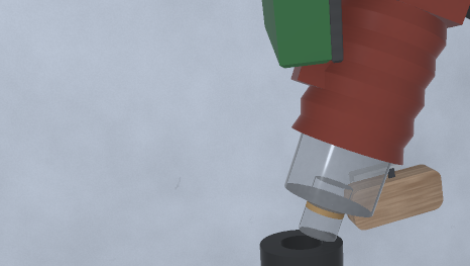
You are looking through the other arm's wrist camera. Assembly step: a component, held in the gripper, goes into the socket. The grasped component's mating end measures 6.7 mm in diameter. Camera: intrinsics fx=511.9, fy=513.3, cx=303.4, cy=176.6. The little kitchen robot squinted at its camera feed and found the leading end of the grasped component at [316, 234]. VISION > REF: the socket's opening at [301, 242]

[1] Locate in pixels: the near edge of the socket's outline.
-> [301, 249]

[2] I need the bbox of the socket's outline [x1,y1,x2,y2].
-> [280, 235, 322, 249]

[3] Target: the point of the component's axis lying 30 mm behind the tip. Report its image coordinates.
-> [375, 62]

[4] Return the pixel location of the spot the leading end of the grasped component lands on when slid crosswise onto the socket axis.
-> [301, 235]

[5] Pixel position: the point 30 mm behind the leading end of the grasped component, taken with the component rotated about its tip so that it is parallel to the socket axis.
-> [312, 52]

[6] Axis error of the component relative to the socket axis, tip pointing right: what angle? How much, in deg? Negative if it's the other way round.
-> -19.7

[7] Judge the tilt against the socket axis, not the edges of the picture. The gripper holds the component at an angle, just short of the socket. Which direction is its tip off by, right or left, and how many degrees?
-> Left, 19.7 degrees

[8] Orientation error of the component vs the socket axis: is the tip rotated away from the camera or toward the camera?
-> toward
